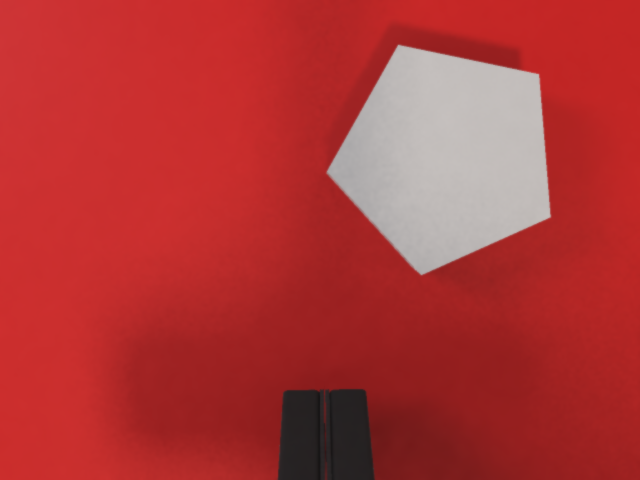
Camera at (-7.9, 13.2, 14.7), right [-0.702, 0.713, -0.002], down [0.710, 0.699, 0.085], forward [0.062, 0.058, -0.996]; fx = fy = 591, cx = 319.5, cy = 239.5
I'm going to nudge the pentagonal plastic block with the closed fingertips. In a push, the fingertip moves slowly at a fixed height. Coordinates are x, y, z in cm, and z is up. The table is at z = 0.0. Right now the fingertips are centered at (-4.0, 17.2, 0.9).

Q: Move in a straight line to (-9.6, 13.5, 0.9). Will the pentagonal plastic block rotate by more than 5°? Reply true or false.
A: true

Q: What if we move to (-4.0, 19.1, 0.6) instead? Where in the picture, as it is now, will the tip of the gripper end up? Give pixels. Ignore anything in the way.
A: (380, 471)

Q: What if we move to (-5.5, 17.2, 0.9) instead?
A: (372, 377)
